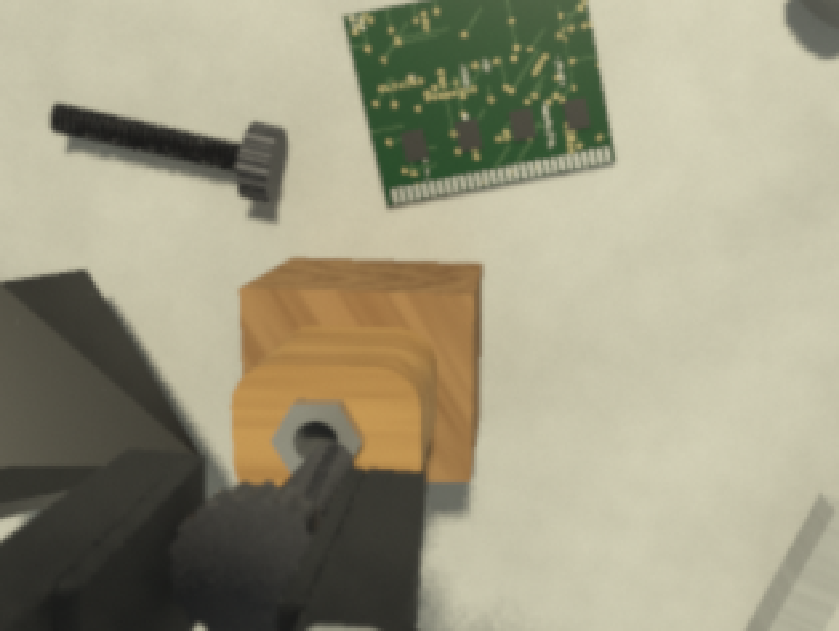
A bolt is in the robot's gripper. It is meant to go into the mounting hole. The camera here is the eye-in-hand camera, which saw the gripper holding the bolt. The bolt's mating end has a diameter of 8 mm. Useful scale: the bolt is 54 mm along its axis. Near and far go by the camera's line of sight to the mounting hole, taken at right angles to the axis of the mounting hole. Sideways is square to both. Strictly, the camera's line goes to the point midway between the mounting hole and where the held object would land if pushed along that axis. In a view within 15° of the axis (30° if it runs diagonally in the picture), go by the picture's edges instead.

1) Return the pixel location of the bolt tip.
(332, 463)

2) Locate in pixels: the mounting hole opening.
(316, 442)

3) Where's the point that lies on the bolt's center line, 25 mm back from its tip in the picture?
(299, 503)

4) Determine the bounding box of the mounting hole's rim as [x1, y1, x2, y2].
[293, 420, 338, 463]

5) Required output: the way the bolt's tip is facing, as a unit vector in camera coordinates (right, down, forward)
[-0.04, -0.15, 0.99]

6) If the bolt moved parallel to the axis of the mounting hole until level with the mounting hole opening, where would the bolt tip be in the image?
(338, 451)

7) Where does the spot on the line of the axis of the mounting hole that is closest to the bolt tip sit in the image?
(308, 453)

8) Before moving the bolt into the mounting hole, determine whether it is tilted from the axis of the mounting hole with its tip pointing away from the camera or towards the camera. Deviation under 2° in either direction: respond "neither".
away

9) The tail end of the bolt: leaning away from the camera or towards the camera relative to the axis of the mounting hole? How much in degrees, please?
4° towards
